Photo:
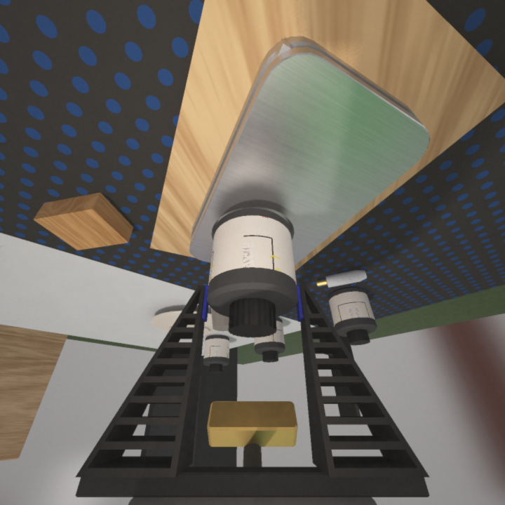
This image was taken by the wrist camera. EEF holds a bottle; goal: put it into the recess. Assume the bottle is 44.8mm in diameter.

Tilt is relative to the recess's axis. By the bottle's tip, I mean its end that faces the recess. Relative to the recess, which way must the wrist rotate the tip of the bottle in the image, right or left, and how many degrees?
Left, 2 degrees
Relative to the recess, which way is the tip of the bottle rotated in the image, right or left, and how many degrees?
Right, 2 degrees
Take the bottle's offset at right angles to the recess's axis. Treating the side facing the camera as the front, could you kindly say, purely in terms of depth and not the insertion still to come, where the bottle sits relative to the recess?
In front of it
